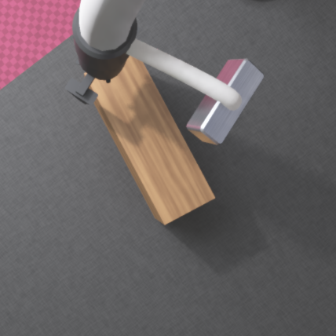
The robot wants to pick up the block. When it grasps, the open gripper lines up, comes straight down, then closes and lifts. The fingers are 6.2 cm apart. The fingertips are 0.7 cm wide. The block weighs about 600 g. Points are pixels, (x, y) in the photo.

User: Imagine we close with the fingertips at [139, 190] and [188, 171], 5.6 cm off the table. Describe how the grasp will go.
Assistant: A finger hits the block on the way in.
